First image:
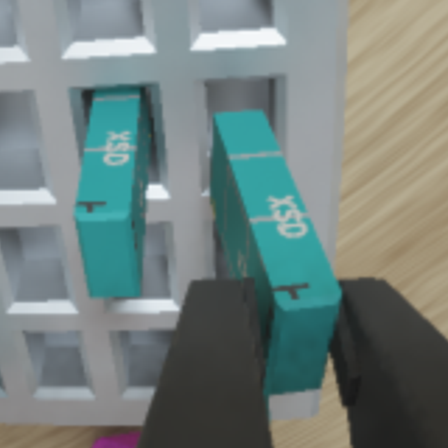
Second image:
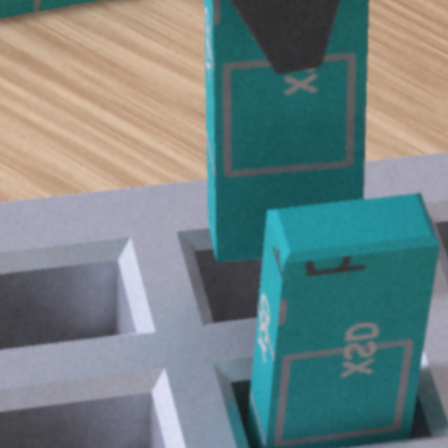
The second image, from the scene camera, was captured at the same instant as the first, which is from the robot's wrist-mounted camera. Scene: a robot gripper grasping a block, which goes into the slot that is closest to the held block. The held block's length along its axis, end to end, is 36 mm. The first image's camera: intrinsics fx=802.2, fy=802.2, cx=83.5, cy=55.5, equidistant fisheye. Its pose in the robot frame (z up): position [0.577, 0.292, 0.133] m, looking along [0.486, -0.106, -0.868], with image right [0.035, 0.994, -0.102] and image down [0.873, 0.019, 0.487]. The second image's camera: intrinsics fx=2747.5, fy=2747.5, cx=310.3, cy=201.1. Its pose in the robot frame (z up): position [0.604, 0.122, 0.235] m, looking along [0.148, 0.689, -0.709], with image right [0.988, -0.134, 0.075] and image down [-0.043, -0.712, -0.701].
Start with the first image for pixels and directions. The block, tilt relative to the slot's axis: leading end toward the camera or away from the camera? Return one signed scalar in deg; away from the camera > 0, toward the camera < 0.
1

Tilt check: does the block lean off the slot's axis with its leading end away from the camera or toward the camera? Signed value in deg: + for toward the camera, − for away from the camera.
-1

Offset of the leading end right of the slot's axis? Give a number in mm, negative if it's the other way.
-1

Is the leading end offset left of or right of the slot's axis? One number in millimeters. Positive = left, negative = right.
1

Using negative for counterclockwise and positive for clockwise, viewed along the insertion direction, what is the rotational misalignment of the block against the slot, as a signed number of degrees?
+5°

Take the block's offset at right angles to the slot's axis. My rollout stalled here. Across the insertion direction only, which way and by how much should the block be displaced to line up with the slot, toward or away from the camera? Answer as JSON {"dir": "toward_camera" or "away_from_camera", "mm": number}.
{"dir": "away_from_camera", "mm": 1}

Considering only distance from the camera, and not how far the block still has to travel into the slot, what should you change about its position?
Move it farther from the camera

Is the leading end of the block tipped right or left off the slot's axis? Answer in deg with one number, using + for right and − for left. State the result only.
-8

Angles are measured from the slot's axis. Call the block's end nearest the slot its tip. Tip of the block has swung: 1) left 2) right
1

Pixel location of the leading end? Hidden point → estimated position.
(234, 154)

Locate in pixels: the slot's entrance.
(242, 138)

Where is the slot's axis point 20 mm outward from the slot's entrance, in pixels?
(252, 233)

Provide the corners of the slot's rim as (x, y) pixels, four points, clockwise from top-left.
(205, 88), (276, 83), (276, 183), (210, 188)

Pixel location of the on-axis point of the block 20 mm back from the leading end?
(267, 249)

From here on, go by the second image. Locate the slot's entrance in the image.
(290, 265)

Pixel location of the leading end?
(284, 239)

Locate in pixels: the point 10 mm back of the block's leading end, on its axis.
(285, 155)

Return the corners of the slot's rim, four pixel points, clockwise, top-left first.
(194, 240), (363, 220), (387, 291), (214, 312)

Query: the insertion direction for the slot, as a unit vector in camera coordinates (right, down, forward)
[-0.08, 0.70, 0.71]

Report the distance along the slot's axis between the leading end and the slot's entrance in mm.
5 mm

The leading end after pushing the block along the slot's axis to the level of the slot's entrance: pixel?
(280, 277)

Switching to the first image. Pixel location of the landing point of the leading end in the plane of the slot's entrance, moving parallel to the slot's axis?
(232, 131)

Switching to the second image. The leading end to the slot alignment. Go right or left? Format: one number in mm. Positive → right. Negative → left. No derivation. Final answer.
1

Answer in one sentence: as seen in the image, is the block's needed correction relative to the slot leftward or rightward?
Its needed correction is rightward.
